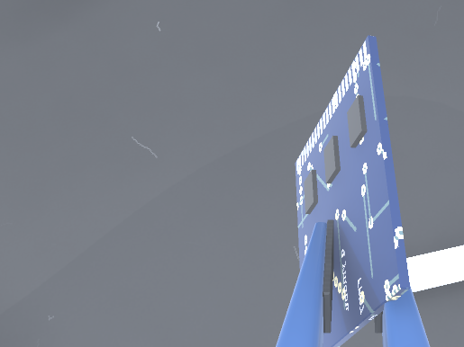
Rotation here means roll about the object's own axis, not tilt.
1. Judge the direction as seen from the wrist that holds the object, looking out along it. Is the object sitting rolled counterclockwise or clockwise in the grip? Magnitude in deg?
20° clockwise
